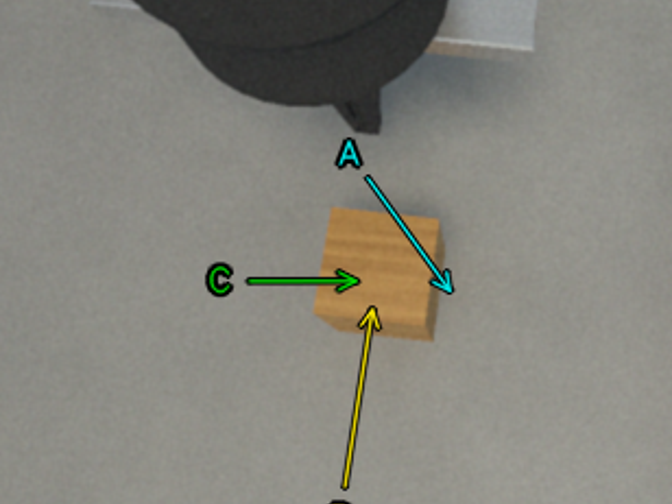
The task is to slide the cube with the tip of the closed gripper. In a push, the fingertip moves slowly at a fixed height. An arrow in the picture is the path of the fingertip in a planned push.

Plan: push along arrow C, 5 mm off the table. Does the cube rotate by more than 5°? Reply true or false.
false
